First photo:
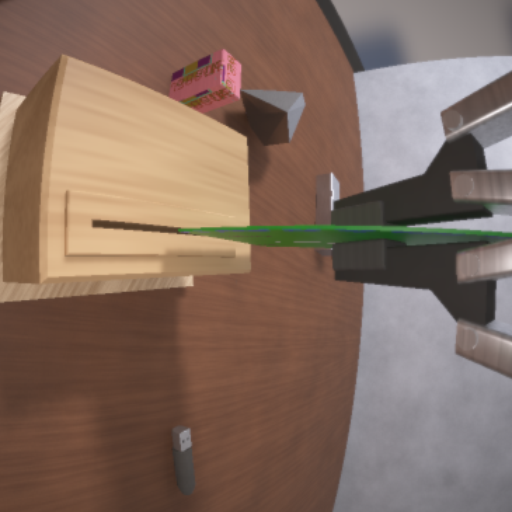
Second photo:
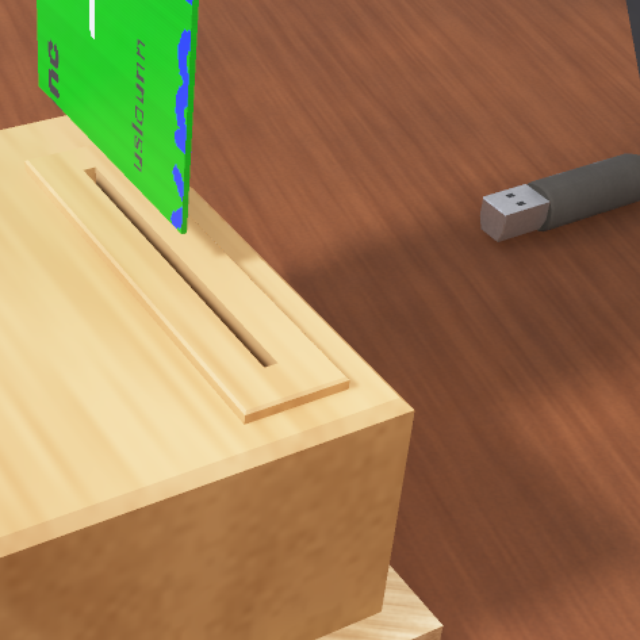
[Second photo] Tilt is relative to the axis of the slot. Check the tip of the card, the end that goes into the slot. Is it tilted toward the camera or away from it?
Toward the camera
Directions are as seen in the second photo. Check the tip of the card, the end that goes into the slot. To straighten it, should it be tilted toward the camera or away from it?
Away from it
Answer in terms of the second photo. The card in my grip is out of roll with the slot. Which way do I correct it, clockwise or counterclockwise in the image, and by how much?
Counterclockwise, by 2°.
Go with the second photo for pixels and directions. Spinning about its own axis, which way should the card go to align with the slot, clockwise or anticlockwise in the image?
It should go anticlockwise.
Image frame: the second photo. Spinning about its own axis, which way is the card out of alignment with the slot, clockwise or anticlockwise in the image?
It's out clockwise.
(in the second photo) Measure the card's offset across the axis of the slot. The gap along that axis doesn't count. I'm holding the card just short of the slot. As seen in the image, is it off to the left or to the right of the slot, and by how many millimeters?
To the left, 9.6 mm
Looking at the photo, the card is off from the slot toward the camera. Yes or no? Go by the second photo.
No
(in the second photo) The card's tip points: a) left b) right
a
